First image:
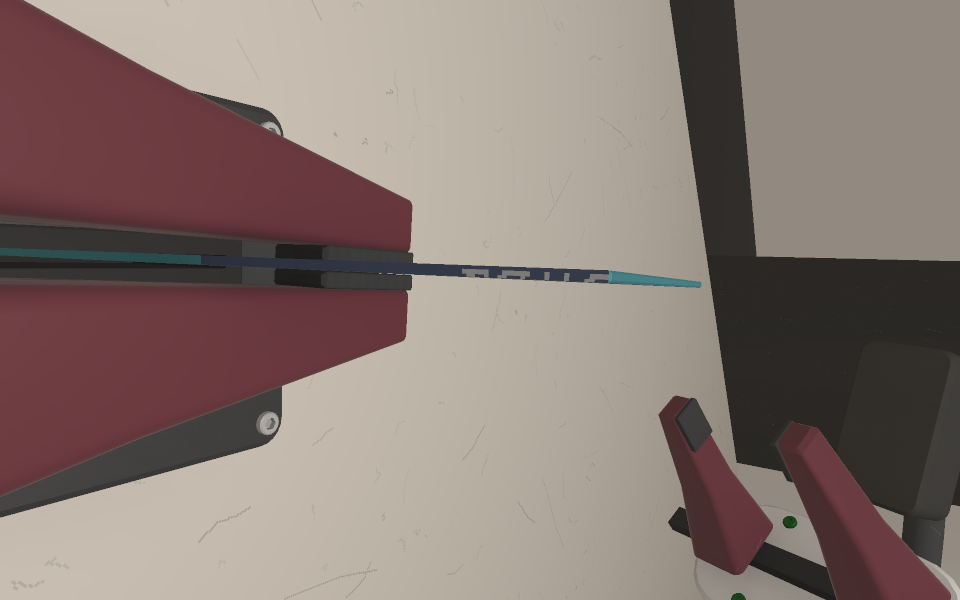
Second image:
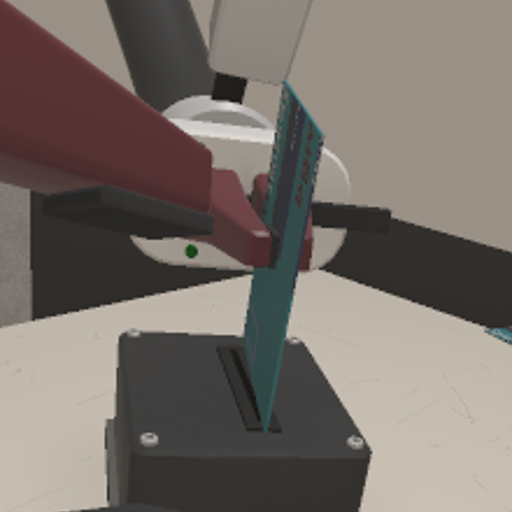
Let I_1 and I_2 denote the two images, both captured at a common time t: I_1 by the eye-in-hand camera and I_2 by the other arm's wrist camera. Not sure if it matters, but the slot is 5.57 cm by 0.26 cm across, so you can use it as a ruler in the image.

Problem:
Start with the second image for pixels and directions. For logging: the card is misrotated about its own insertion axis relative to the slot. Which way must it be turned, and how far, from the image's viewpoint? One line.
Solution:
counterclockwise 2 degrees
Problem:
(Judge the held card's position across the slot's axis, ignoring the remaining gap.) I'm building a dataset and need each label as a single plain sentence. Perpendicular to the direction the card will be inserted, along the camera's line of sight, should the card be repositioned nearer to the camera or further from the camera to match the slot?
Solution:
It should be repositioned further from the camera.
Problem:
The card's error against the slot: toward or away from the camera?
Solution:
Toward
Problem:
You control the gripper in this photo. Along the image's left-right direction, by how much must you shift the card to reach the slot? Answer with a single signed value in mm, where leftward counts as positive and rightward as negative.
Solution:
+2.5 mm
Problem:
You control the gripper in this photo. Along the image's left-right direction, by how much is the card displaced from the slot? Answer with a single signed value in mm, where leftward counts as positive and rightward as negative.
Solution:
-2.5 mm
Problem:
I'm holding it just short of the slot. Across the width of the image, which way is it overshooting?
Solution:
To the right.
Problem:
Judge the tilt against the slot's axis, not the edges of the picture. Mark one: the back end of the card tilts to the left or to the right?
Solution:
right
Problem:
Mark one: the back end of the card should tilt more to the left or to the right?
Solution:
left
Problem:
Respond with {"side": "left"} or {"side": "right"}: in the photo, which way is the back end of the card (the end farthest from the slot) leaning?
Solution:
{"side": "right"}
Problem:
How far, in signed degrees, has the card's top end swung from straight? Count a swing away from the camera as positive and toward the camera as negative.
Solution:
-8°
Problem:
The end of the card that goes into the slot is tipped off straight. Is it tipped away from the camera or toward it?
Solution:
away
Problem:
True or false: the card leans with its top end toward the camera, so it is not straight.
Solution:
True
